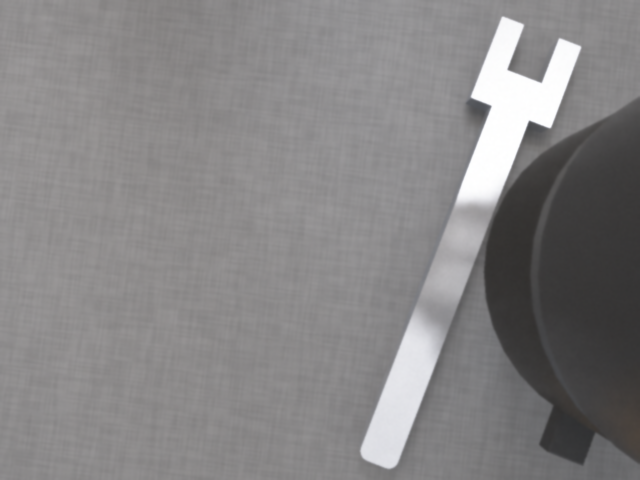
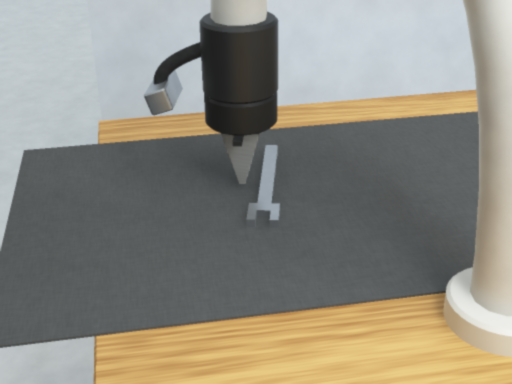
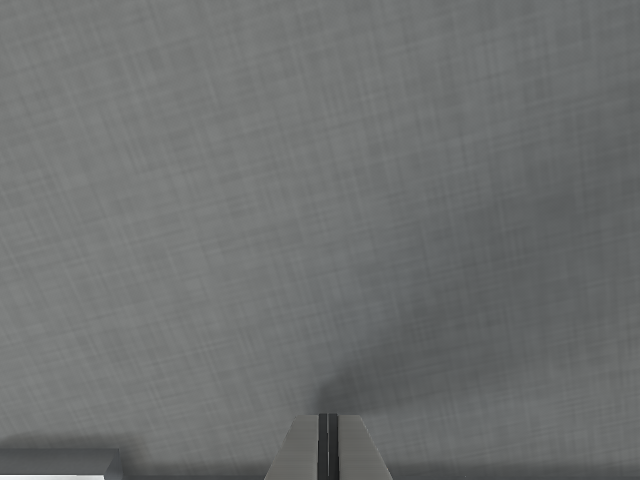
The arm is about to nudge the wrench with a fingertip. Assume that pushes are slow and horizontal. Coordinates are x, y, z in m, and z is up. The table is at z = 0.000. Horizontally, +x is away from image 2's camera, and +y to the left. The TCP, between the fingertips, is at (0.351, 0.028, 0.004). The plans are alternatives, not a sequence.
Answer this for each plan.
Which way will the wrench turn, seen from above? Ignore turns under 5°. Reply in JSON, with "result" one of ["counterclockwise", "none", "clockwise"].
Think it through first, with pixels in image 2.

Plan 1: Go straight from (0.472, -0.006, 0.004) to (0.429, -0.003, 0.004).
Center of mass: (267, 185)
Path: (272, 133) to (270, 149)
Looking along the push, its line passes 0.001 m right of the center of mass.
That leaves almost no lever to turn it.
Answer: {"result": "none"}

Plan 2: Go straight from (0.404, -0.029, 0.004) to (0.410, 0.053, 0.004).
Center of mass: (267, 185)
Path: (293, 158) to (221, 156)
Looking along the push, its line passes 0.065 m right of the center of mass.
Pushing on the right turns it counterclockwise.
Answer: {"result": "counterclockwise"}

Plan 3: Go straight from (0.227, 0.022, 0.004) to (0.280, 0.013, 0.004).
Center of mass: (267, 185)
Path: (247, 246) to (257, 215)
The line of the push goes through the center of mass.
That leaves almost no lever to turn it.
Answer: {"result": "none"}
